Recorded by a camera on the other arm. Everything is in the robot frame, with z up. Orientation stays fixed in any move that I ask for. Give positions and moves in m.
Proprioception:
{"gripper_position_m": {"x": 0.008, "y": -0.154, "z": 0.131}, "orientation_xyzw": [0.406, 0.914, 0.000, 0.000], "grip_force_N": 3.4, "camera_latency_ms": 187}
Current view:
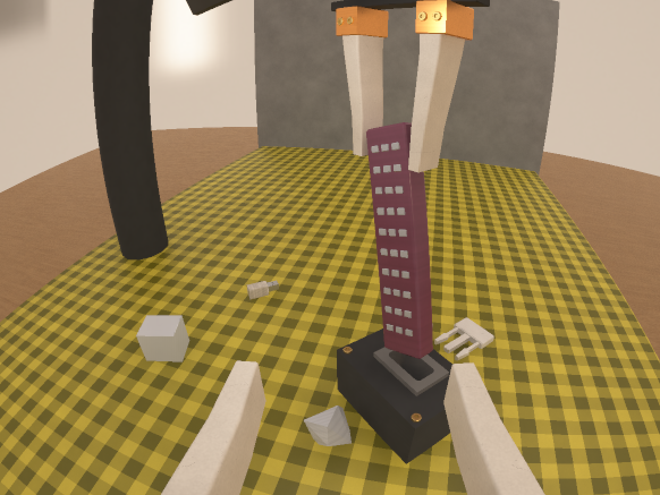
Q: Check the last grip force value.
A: 3.4 N
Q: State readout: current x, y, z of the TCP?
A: {"x": 0.008, "y": -0.154, "z": 0.131}
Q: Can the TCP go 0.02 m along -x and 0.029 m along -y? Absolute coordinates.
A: {"x": -0.012, "y": -0.183, "z": 0.131}
